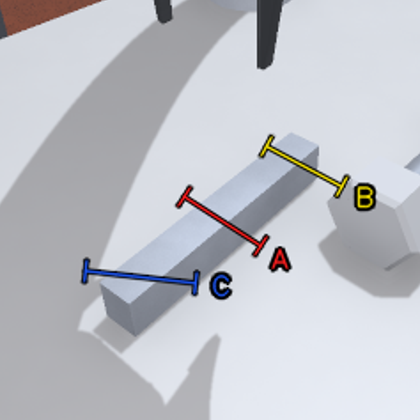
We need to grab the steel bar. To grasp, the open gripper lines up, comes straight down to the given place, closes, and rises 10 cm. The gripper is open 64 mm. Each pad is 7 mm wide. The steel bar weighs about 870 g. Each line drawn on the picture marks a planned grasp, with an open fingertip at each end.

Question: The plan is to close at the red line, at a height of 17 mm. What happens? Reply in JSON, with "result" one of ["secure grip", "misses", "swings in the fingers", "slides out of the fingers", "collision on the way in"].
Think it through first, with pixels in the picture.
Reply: Open fingertips: (184, 196) and (260, 245)
Way in: clear.
The fingers overlap it by 11 mm from their tips.
Width at the pads: 23 mm
Once gripped, the pads press on it head-on.
Weight: about 870 g
Center of mass: (221, 224), 0 mm horizontally from the middle of where it's gripped
The pads can hold that.
Answer: {"result": "secure grip"}
